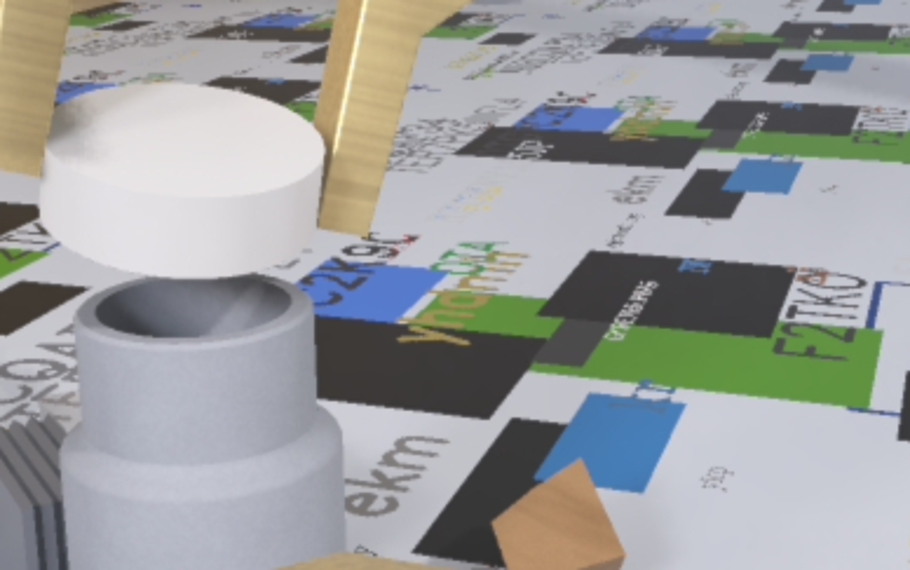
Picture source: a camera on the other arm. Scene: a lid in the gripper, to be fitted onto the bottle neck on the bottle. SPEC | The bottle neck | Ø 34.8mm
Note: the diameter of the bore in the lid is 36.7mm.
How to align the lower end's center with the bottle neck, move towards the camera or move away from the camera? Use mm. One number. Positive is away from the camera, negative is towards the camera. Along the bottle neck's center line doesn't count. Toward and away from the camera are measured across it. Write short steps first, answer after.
Lower end at (179, 214), bottle neck at (193, 304)
Gap along the axis ≈ 13.3 mm
Pushed straight on, it lands at (184, 301)
Its miss has a component of 3.6 px away from the camera
Scale that way ≈ 2.14 px/mm
Offset = 3.6 / 2.14 = 1.7 mm
Final answer: -1.7
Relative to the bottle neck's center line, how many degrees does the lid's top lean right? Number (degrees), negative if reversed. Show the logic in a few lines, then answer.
Lower end at (179, 214)
10 mm back along its center line: (183, 150)
If it were straight, that would be at (175, 146)
The difference has a component of 8.1 px right
At about 7.13 px/mm, that's 8.1 / 7.13 = 1.1 mm
Its top leans asin(1.1 / 10) = 6° that way, so its lower end points left
Final answer: 6
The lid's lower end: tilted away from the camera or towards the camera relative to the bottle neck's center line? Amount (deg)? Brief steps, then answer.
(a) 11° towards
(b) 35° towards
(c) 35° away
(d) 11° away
If it were straight, the lid would be seen about 75° from end-on
It's seen about 64° from end-on
Its top leans 75 - 64 = 11° towards the camera, so its lower end points away from the camera
Final answer: d
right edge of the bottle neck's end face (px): (308, 297)
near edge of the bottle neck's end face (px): (196, 343)
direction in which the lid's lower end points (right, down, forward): [-0.12, 0.88, 0.46]
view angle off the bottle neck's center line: 72°
